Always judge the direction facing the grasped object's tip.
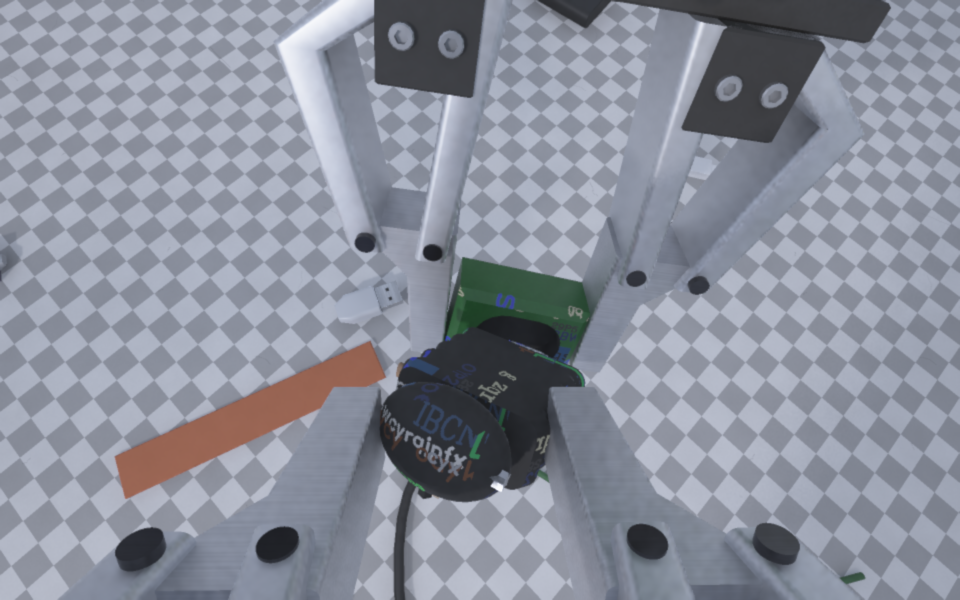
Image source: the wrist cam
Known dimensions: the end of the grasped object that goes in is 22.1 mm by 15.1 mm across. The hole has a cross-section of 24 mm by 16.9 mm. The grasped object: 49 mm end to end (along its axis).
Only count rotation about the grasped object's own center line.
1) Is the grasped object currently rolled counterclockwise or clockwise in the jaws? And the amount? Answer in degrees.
Counterclockwise, 14°
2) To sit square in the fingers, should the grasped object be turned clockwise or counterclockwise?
Clockwise
